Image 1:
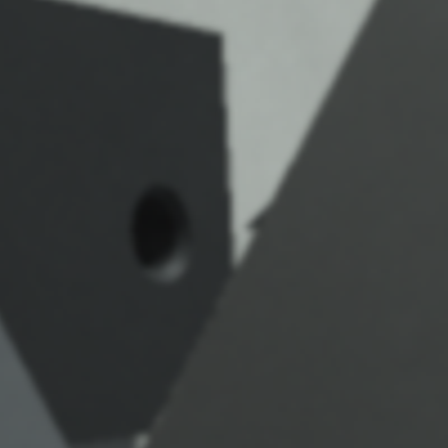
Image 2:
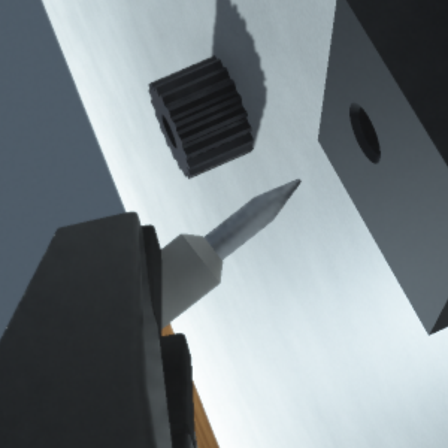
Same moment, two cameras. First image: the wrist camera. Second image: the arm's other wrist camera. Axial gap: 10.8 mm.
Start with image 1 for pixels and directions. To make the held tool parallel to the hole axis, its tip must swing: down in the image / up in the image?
up
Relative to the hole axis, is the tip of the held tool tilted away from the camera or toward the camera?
away
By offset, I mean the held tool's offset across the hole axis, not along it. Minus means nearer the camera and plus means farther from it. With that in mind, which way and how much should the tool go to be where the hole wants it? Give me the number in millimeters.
+2.7 mm
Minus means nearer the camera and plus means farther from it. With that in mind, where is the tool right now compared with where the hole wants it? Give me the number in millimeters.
-2.7 mm
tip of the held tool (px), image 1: (247, 227)
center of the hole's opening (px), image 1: (162, 233)
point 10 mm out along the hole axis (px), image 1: (257, 222)
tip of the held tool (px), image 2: (300, 180)
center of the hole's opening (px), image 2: (364, 133)
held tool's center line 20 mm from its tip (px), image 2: (178, 275)
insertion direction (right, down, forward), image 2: [0.91, -0.41, 0.07]
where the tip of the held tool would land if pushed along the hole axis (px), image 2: (374, 147)
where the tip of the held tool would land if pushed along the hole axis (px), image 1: (143, 239)
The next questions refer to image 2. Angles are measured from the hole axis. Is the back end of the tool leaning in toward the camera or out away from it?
away
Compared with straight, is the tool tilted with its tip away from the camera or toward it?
It's tilted with its tip toward the camera.
